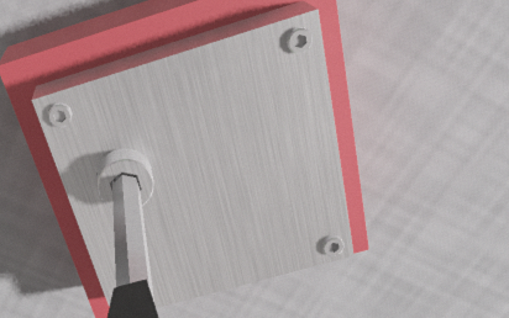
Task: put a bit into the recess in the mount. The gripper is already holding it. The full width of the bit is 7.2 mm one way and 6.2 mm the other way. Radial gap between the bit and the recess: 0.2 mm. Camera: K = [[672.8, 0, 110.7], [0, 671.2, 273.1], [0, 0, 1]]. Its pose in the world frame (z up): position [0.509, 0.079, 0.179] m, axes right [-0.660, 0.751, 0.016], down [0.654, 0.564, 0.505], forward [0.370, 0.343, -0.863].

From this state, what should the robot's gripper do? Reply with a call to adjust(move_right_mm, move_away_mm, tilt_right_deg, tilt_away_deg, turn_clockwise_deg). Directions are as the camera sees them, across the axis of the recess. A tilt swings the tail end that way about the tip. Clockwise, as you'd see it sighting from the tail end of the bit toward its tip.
adjust(-0.1, -0.1, 0, 0, 0)

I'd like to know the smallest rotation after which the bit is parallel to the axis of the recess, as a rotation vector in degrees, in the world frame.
[0, 0, 0]

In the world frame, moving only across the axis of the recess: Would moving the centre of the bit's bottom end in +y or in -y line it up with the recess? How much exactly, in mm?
0 mm

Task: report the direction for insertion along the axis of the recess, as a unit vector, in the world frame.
[0.00, 0.00, -1.00]
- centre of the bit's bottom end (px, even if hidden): (126, 187)
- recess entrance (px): (125, 186)
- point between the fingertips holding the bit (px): (141, 313)
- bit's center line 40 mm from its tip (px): (132, 264)
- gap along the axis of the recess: 0 mm
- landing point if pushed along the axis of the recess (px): (126, 186)
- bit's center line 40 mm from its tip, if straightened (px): (133, 265)
